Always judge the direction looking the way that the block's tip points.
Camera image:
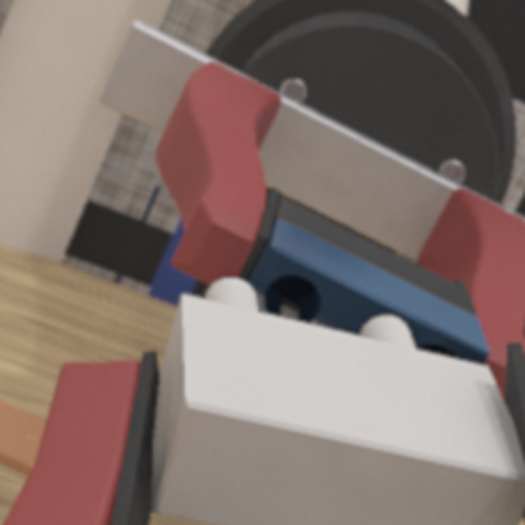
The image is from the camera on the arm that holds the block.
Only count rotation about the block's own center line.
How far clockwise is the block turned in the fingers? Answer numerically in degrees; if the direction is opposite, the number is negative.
+19
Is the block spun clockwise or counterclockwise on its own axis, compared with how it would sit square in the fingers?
clockwise
